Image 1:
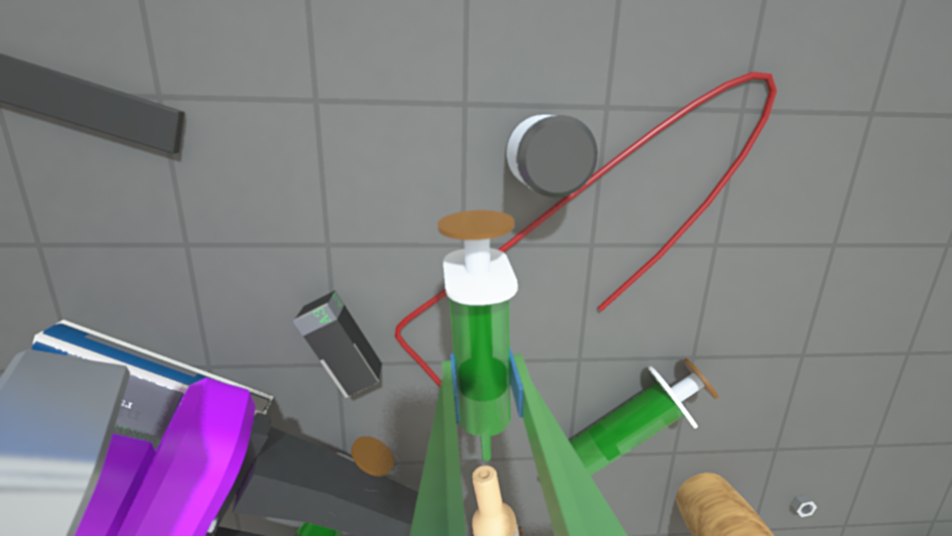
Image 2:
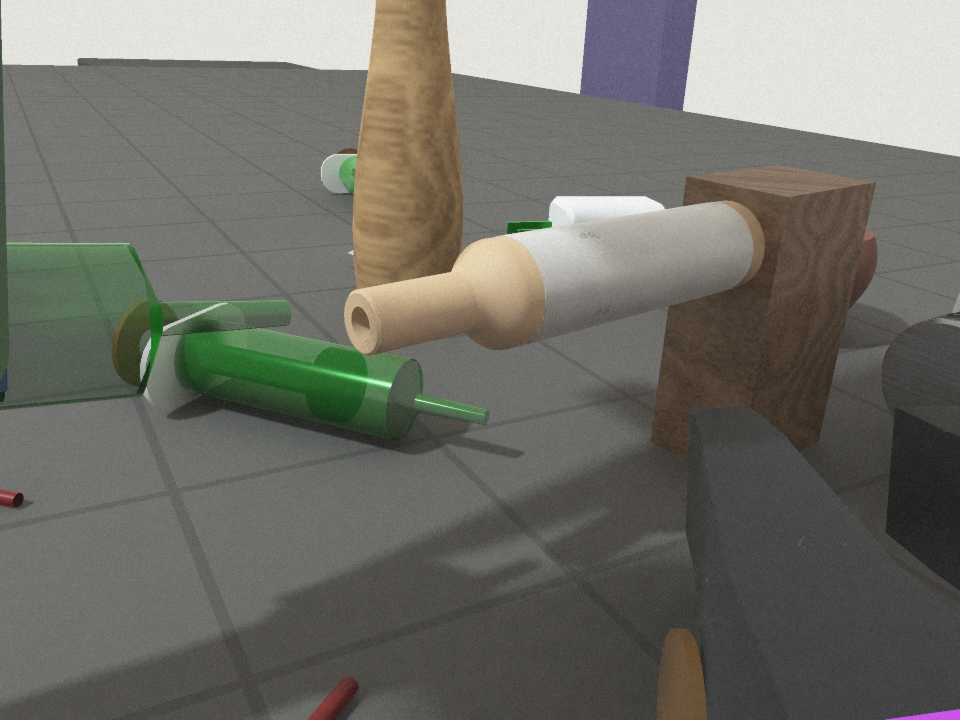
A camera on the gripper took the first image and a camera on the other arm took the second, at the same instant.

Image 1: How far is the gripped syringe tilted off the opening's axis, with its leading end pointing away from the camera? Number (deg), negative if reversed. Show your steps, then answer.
If it were straight, the gripped syringe would be seen about 49° from end-on
It's seen about 43° from end-on
Its back end leans 49 - 43 = 6° nearer to the camera, so its leading end points further from the camera
So: +6
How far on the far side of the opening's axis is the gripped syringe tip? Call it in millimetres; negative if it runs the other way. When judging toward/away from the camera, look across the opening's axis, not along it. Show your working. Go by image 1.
Image 1: leading end at [486, 457], opening at [483, 474]
Image 2: leading end at [286, 313], opening at [360, 323]
Let g be the gap along the axis, d the offset away from image 1's camera, and s the offset to the right in image 1
s ≈ 2.1 mm
In image 1 it looks 5.2 mm out along the axis: 0.73 g + 0.68 d - 0.01 s = 5.2
In image 2 it looks -3.3 mm across the axis (down is positive): 0.94 d - 0.35 s = -3.3
Solving: g = 9.7 mm, d = -2.7 mm
So: -2.7
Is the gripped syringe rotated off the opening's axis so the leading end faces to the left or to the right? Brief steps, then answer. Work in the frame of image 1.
Leading end at [486, 457]
50 mm back along its center line: [481, 340]
If it were straight, that would be at [461, 335]
The difference has a component of 17.6 px to the right
At about 3.12 px/mm, that's 17.6 / 3.12 = 5.6 mm
Its back end leans asin(5.6 / 50) = 6° that way, so its leading end points to the left
So: left
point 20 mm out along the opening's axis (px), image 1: [474, 430]
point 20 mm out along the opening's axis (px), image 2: [218, 354]
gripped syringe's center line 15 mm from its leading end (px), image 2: [165, 318]
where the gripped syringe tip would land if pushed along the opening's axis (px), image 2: [351, 300]
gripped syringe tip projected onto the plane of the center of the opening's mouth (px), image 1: [490, 478]
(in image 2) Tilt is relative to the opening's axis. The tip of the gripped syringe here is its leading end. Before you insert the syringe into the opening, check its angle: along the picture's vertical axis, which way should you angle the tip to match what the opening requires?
Up
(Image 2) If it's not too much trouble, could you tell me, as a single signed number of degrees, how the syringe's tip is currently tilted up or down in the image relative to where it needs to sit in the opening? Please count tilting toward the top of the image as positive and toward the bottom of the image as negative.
-8°
